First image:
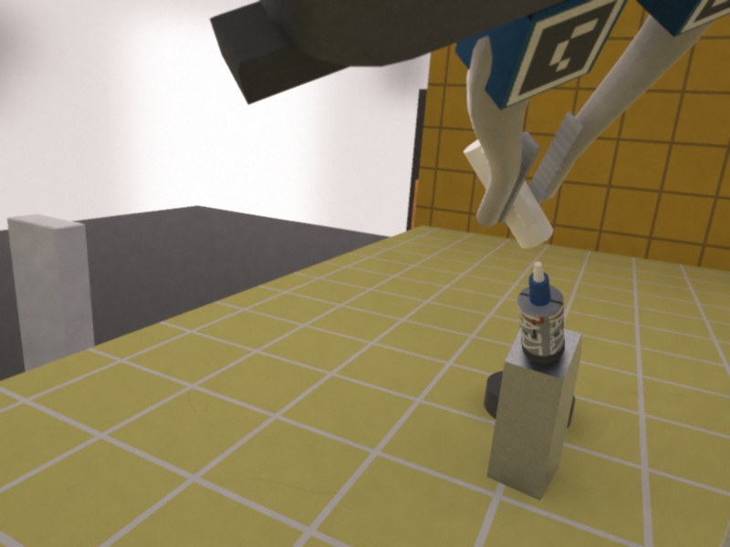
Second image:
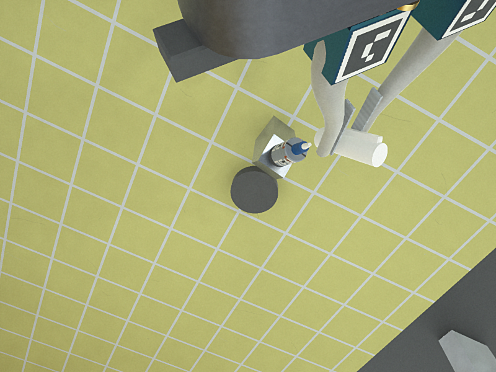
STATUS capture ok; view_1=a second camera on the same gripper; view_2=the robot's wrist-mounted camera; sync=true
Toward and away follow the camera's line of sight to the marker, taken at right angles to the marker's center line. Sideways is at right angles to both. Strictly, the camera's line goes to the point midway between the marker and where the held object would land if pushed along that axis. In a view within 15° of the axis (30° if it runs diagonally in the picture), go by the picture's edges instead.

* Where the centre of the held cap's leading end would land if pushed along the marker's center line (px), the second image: [309, 141]
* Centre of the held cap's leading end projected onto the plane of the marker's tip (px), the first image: [538, 267]
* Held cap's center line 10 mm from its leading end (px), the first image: [519, 208]
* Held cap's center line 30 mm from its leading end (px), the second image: [377, 154]
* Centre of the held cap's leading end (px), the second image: [321, 137]
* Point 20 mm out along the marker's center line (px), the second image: [330, 136]
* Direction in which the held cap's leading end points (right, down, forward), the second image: [-0.56, -0.34, 0.75]
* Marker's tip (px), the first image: [537, 264]
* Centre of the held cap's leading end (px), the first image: [537, 238]

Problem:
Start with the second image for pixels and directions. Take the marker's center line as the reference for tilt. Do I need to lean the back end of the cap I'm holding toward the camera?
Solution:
Yes.

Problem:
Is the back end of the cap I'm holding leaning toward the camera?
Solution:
No.
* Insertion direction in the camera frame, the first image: [0.27, 0.68, 0.68]
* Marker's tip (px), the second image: [309, 144]

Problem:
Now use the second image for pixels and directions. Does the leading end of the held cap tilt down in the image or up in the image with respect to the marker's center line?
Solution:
Up
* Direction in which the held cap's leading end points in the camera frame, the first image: [0.56, 0.79, 0.26]
